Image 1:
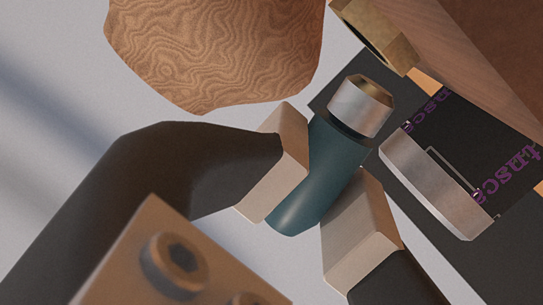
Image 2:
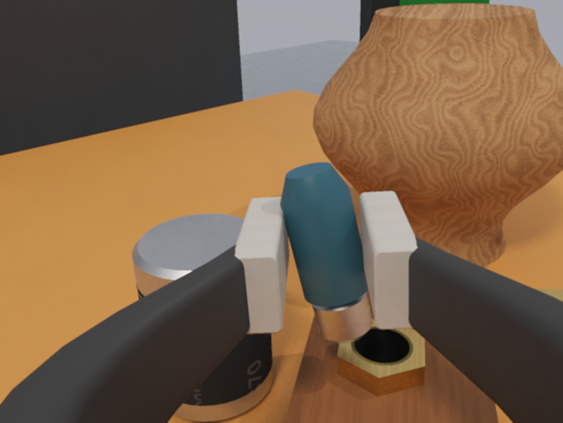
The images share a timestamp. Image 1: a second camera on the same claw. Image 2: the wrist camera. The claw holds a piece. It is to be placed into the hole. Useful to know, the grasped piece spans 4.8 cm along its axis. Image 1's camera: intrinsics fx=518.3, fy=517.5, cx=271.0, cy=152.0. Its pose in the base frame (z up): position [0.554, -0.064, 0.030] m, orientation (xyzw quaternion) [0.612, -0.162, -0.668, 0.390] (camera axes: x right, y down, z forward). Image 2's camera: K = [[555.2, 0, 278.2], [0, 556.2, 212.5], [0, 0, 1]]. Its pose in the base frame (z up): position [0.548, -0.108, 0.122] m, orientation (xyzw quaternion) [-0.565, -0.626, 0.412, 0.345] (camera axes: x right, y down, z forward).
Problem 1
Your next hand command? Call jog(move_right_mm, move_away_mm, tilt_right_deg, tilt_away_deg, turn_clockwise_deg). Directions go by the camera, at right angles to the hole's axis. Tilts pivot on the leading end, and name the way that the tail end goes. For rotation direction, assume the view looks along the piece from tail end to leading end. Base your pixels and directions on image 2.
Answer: jog(9.8, 3.1, 13, -3, 0)
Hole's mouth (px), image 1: (364, 40)
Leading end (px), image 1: (375, 85)
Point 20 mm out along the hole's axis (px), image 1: (310, 95)
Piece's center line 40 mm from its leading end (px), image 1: (294, 201)
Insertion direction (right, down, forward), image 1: [0.69, -0.69, -0.20]
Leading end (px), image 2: (347, 332)
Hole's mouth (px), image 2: (381, 345)
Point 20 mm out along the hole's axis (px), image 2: (385, 285)
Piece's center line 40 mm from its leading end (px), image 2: (315, 200)
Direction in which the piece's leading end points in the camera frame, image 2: [0.24, 0.91, 0.33]
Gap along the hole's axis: 6.0 mm
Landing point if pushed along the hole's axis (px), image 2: (346, 349)
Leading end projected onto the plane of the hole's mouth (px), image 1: (392, 68)
